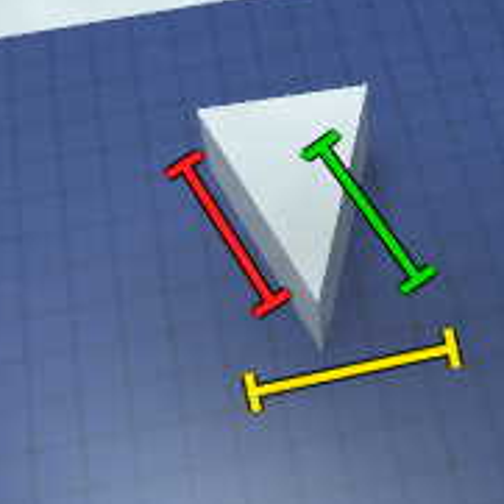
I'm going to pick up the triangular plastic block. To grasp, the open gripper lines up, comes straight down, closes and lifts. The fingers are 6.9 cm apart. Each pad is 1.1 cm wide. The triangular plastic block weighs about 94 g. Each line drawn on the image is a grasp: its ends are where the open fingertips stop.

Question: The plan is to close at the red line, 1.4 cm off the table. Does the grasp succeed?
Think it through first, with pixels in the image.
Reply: Open fingertips: (184, 164) and (271, 303)
Way in: clear.
Between the pads: nothing. They close 0.3 cm to the side of it.
Answer: No.
